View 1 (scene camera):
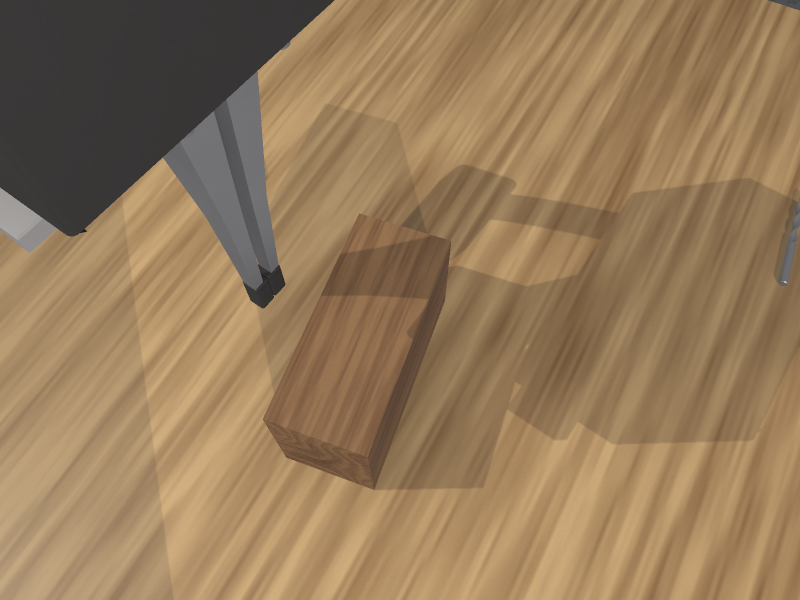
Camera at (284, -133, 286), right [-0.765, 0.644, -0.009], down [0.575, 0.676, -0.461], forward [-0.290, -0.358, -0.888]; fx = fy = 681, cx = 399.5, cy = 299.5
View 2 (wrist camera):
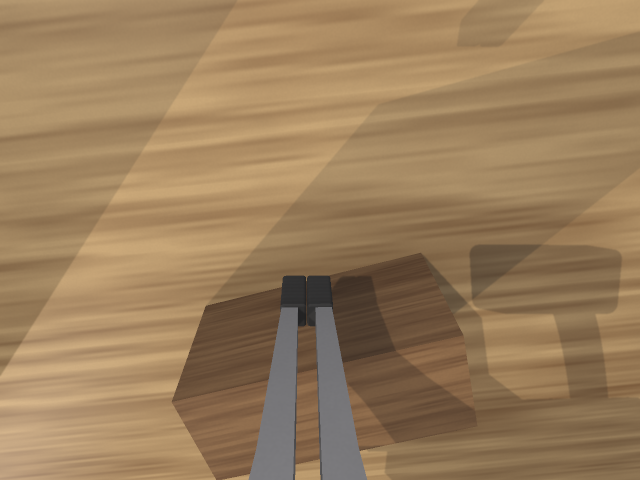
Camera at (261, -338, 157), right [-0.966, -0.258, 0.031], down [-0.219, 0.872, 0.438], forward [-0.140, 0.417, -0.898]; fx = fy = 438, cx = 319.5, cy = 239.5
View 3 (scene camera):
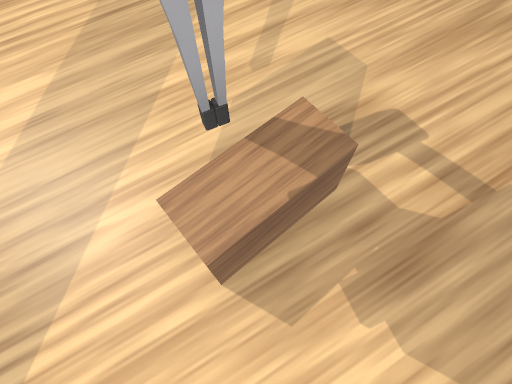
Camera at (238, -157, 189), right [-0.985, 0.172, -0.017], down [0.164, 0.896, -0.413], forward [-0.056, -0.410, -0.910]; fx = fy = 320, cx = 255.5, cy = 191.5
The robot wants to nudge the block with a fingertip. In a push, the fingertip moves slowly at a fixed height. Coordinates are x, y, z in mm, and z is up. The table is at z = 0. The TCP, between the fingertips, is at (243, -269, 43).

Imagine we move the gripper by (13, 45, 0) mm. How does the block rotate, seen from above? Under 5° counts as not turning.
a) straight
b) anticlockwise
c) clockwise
b

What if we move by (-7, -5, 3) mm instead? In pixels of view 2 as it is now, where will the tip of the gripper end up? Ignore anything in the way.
(334, 281)

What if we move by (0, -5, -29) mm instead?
(309, 231)
